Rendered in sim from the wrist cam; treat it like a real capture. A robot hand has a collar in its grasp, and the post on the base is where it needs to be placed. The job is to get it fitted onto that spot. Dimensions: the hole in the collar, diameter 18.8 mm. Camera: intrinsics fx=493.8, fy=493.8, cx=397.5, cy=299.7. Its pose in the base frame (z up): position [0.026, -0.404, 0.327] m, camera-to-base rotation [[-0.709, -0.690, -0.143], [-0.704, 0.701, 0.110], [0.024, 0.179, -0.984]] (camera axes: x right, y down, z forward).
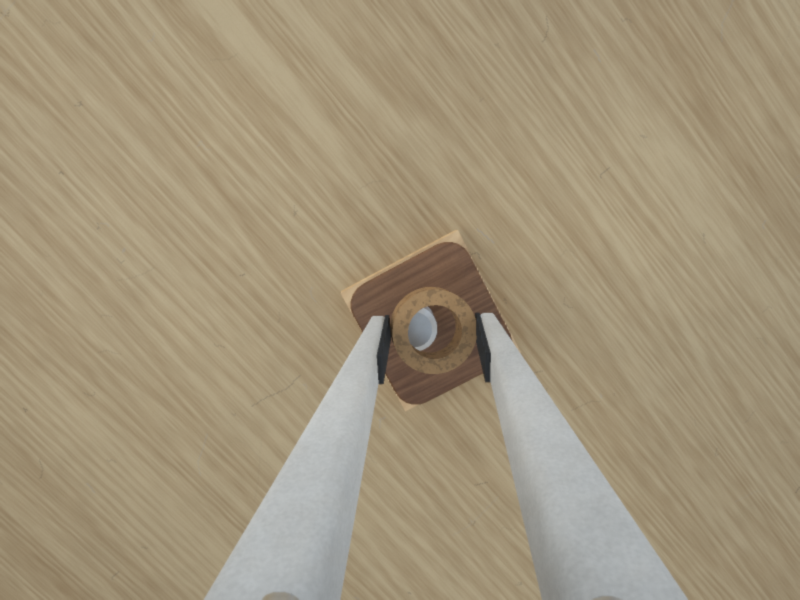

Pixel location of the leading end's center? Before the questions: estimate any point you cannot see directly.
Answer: (430, 327)
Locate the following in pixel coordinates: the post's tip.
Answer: (414, 329)
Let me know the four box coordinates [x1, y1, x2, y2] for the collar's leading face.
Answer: [390, 287, 469, 366]
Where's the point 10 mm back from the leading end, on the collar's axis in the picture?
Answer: (435, 332)
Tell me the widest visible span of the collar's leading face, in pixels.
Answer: 81
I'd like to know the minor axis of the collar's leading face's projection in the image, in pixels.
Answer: 78
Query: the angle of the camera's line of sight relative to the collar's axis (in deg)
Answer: 14
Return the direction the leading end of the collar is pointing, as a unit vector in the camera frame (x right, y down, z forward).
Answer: [-0.10, -0.12, 0.99]
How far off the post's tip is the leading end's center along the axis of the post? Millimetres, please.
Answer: Hard to tell from nearly end-on: roughly 0 to 9 mm. A look from the side would help.
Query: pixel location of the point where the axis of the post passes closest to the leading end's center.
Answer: (414, 330)
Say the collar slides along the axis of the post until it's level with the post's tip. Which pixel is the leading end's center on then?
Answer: (429, 326)
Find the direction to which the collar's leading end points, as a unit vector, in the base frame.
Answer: [0.02, 0.10, -1.00]
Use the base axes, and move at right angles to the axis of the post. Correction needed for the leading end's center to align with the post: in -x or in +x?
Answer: +x
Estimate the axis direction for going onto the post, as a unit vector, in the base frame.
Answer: [-0.07, 0.02, -1.00]
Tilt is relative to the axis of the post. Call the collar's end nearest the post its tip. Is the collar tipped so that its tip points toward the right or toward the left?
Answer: Its tip points toward the left.
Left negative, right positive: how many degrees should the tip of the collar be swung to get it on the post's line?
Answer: 7°
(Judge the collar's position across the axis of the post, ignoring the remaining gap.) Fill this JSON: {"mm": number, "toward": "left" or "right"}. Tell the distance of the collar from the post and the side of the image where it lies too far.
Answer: {"mm": 5.7, "toward": "right"}
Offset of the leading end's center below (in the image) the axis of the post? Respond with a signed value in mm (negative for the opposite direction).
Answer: -1.4
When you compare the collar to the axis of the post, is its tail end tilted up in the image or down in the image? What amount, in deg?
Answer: 0°
